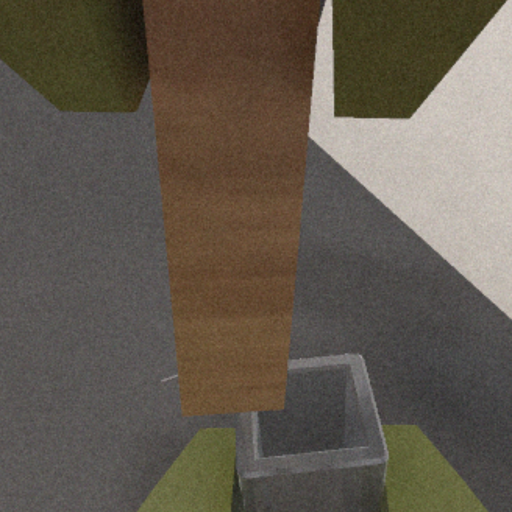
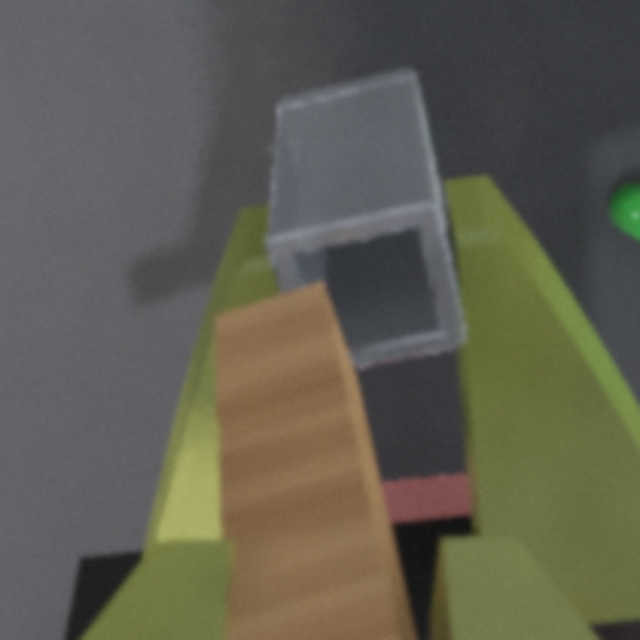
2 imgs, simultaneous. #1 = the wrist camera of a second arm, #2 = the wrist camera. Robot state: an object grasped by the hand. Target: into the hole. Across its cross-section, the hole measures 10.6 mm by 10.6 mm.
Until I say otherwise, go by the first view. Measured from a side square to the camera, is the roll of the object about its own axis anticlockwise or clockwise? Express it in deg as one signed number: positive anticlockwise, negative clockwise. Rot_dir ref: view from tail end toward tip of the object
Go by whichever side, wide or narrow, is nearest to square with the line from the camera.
4
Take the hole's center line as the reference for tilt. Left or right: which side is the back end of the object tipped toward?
Right
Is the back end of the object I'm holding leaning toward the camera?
No.
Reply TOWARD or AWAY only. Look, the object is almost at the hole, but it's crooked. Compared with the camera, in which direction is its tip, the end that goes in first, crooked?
TOWARD
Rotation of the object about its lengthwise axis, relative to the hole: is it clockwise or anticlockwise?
Anticlockwise
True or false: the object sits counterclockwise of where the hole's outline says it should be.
True.
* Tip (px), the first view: [230, 376]
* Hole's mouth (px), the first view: [305, 408]
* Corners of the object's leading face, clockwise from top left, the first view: [181, 346], [271, 342], [283, 409], [182, 416]
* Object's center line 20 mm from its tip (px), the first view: [228, 189]
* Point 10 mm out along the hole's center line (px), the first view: [302, 340]
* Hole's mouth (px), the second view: [369, 295]
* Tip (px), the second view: [286, 345]
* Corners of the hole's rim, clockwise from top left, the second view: [294, 256], [417, 229], [441, 332], [325, 356]
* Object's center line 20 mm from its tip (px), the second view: [306, 492]
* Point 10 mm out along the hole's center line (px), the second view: [373, 361]
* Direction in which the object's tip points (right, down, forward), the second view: [-0.10, -0.53, 0.84]
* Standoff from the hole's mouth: 5.7 mm
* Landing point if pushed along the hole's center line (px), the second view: [288, 309]
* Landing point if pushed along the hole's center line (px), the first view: [236, 412]
